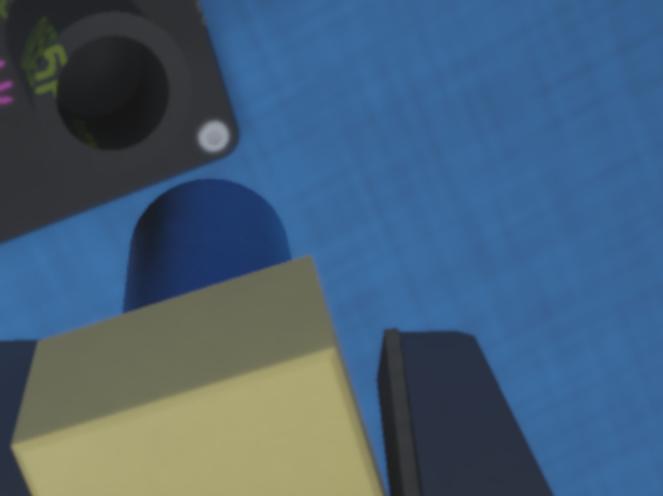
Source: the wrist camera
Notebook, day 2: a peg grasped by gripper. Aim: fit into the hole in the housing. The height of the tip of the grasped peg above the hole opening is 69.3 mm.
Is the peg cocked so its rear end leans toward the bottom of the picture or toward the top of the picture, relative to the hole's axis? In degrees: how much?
1.1° down
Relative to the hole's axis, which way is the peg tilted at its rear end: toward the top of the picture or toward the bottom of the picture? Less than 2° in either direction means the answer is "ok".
ok
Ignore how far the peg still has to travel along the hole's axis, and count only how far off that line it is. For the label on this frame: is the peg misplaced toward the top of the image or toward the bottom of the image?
Bottom
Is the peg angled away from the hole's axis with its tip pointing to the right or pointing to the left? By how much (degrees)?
10.8° right
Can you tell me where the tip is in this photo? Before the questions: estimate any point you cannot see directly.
(208, 256)
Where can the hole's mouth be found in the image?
(112, 93)
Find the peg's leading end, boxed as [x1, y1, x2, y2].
[129, 178, 288, 330]
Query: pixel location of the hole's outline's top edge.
(113, 35)
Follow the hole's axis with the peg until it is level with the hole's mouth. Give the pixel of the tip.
(115, 117)
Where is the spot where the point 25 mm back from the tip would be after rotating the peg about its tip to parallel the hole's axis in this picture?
(265, 341)
